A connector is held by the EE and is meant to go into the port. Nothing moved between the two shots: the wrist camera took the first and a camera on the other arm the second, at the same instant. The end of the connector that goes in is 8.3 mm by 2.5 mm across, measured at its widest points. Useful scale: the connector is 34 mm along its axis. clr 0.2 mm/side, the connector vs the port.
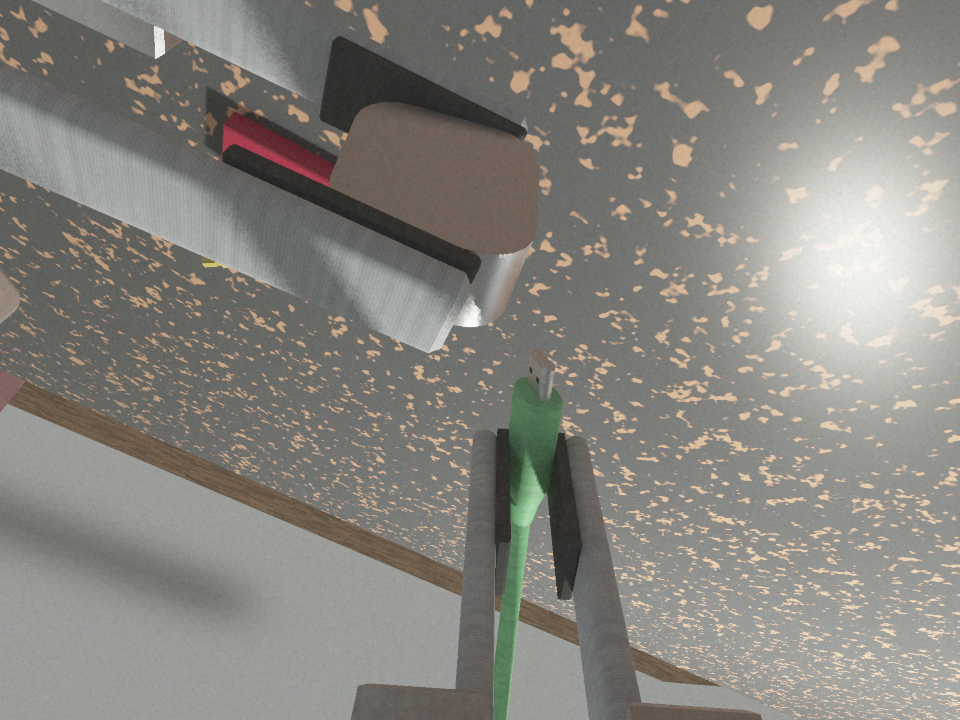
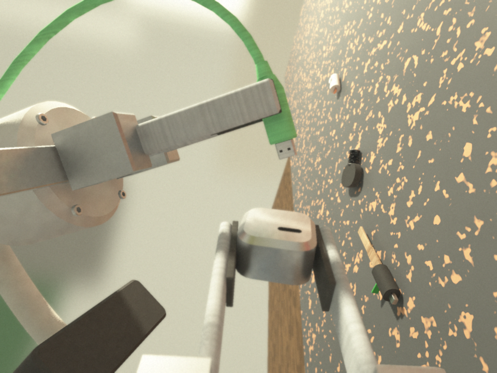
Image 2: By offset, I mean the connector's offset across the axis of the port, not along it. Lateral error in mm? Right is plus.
-3.9 mm

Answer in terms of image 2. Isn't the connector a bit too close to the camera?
No

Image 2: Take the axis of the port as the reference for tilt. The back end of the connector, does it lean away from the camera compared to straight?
Yes

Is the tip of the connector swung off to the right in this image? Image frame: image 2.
Yes.

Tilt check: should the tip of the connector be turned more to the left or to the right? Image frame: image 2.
left

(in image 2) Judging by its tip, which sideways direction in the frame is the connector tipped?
Right
